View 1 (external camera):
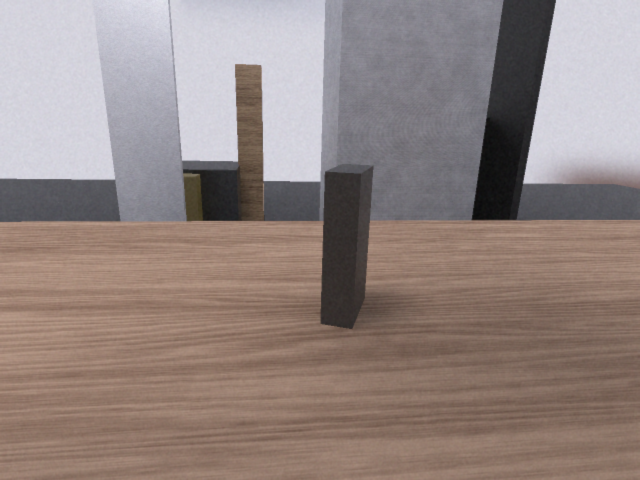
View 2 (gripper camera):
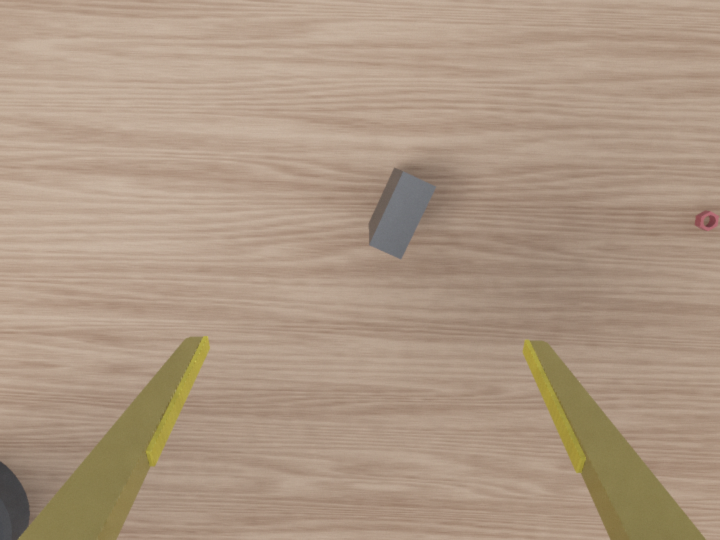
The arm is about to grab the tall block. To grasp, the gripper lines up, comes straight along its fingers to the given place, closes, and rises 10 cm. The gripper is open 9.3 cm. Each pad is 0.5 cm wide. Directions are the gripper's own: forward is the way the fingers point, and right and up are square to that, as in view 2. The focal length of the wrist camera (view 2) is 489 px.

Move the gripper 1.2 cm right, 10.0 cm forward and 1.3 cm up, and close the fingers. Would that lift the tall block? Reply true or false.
true
